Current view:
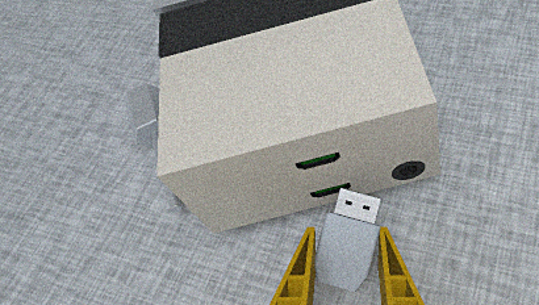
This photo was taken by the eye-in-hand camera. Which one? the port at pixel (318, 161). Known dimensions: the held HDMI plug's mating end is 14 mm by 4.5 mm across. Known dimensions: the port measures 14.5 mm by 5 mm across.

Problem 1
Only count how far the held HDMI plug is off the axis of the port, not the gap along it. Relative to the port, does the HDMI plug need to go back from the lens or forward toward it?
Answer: Forward toward the lens, 17 mm.
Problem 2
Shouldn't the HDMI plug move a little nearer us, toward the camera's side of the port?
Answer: Yes
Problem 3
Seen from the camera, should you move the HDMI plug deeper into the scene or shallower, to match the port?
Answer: Shallower
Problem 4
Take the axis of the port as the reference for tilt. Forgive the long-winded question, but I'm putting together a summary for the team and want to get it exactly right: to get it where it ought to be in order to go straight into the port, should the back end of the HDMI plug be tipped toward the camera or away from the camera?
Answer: Toward
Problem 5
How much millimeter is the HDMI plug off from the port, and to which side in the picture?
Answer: 12 mm to the right
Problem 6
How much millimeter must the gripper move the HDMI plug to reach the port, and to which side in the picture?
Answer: 12 mm to the left
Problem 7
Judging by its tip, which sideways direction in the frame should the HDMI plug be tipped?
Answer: Left
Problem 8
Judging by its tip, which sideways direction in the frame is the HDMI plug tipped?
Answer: Right
